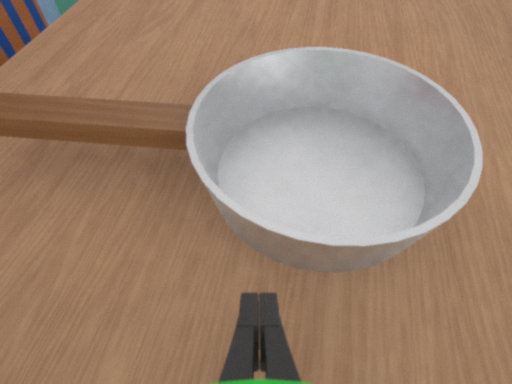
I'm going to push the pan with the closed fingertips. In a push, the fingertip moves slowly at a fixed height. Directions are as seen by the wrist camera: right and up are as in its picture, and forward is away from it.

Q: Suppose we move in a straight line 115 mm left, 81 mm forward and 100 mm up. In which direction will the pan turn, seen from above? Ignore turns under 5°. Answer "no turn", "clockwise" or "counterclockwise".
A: clockwise
